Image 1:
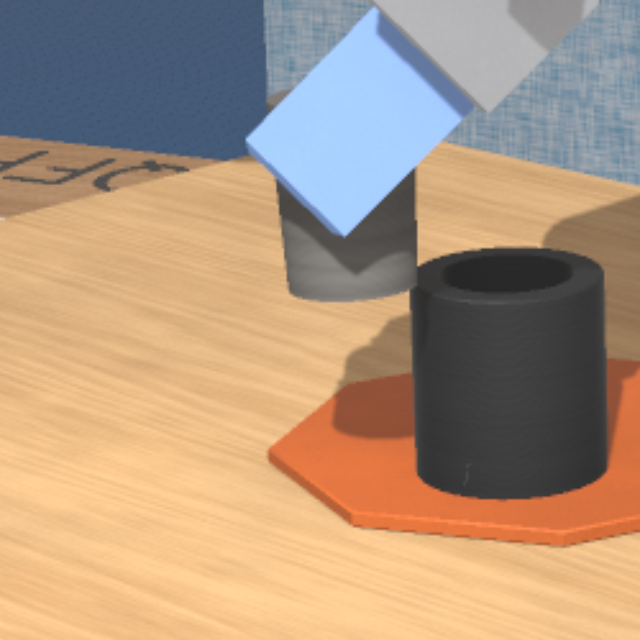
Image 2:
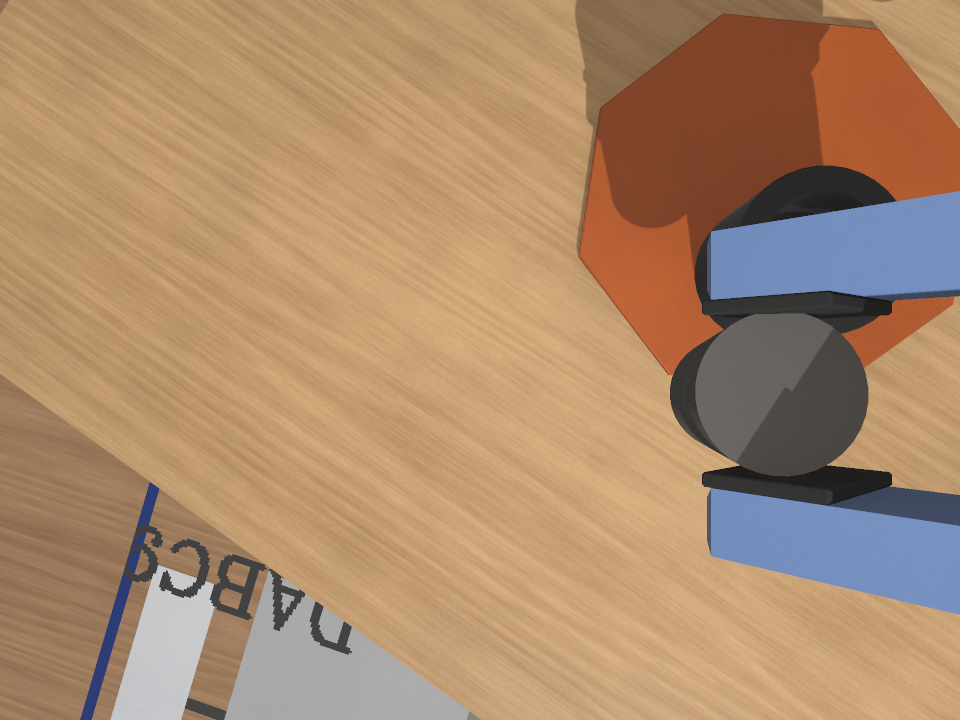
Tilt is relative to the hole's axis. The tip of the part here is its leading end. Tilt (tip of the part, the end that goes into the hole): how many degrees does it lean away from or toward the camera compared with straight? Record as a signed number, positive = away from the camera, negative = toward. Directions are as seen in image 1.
-3°
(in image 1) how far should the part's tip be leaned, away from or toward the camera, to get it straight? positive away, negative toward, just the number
+3°
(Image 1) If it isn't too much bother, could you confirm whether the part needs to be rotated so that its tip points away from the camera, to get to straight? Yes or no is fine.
Yes
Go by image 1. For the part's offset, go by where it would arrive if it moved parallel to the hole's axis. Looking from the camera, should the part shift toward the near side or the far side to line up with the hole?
Far side
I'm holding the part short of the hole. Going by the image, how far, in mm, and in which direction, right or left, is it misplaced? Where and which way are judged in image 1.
28.0 mm, left
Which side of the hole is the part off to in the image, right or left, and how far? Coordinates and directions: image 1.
Left, 28.0 mm
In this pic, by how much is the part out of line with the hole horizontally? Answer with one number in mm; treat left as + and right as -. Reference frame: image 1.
+28.0 mm
